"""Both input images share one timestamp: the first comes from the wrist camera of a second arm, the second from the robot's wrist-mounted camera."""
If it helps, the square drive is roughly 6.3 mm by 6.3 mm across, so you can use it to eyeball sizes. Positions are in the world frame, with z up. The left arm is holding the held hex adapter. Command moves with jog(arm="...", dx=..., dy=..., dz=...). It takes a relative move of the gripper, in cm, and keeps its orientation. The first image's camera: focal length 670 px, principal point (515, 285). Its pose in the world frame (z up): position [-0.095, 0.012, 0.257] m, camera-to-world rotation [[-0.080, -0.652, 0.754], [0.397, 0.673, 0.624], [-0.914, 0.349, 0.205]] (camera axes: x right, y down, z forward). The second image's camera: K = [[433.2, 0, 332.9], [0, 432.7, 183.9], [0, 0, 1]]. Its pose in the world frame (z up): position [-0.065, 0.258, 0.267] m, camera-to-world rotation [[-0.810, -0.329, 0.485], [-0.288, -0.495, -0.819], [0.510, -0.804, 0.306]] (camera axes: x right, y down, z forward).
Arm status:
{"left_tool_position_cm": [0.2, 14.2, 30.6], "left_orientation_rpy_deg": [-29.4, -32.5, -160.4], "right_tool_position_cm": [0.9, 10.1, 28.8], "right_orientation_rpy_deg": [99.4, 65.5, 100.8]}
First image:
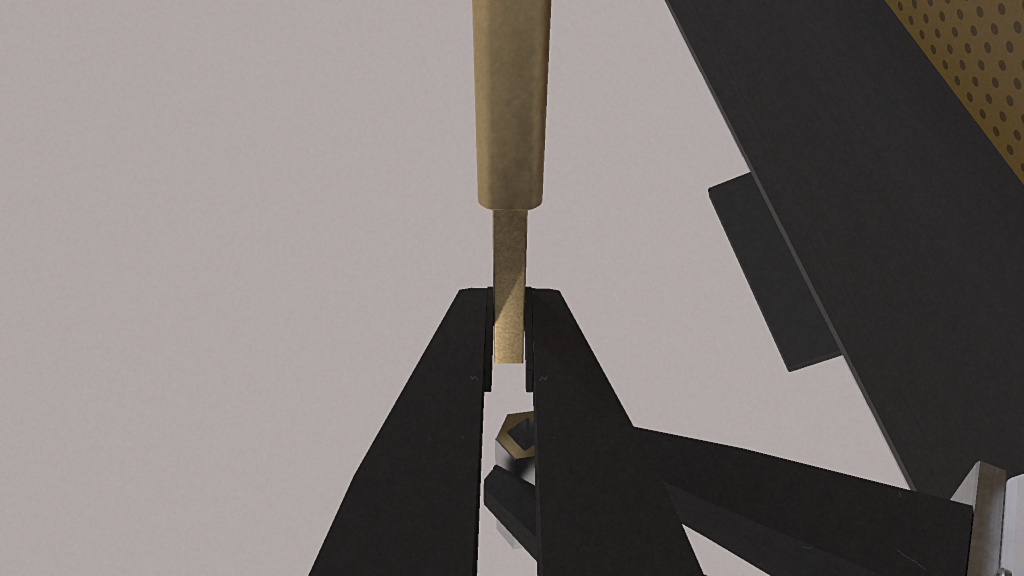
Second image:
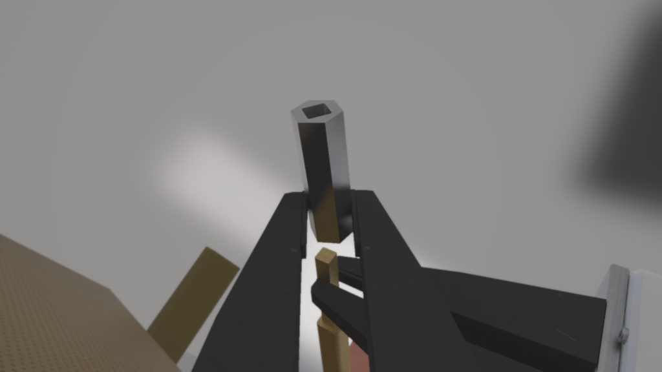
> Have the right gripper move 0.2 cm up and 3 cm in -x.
jog(arm="right", dx=-3.0, dy=0.0, dz=0.2)

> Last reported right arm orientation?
[99.4, 65.5, 100.8]

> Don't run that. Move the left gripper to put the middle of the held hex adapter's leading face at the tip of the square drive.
jog(arm="left", dx=0.7, dy=-2.0, dz=-0.5)
